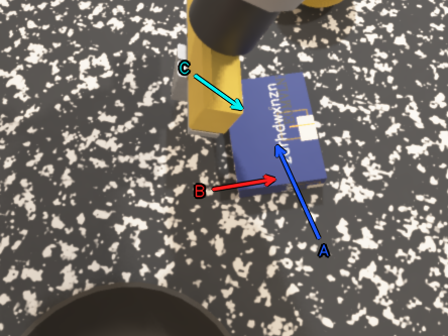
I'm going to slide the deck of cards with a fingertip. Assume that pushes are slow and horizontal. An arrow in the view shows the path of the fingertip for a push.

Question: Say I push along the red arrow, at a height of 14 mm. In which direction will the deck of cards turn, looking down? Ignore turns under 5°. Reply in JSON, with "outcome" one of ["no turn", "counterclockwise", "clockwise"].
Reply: {"outcome": "counterclockwise"}
